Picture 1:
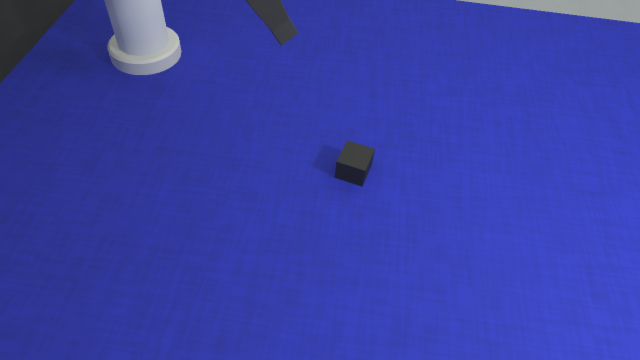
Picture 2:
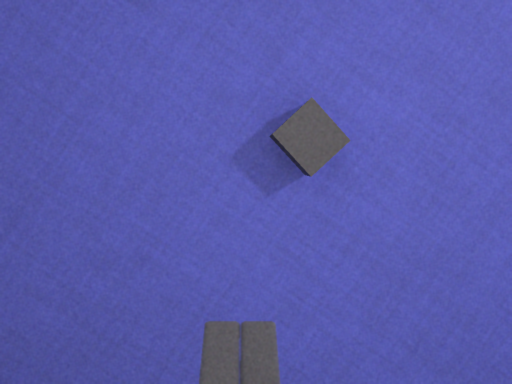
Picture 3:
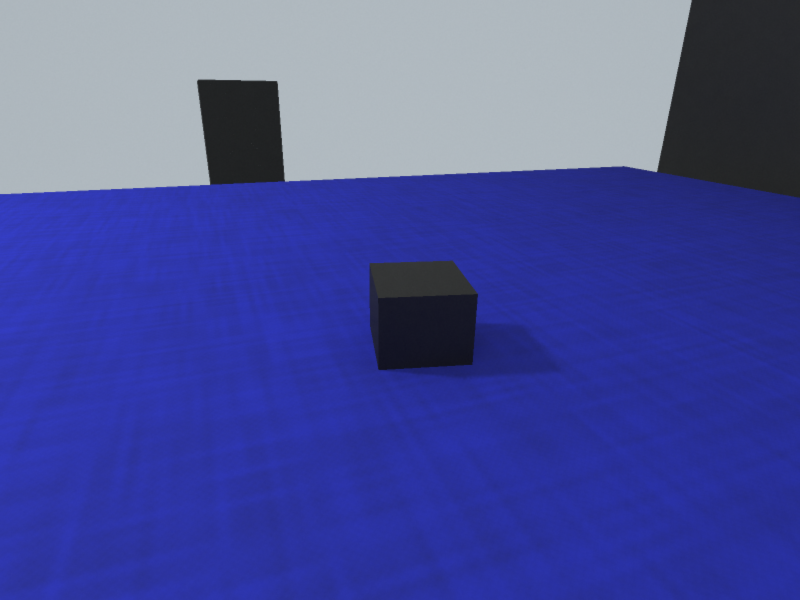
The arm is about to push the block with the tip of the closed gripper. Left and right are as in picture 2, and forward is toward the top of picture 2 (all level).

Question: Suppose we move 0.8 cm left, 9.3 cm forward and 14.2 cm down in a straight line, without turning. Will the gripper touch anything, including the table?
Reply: No
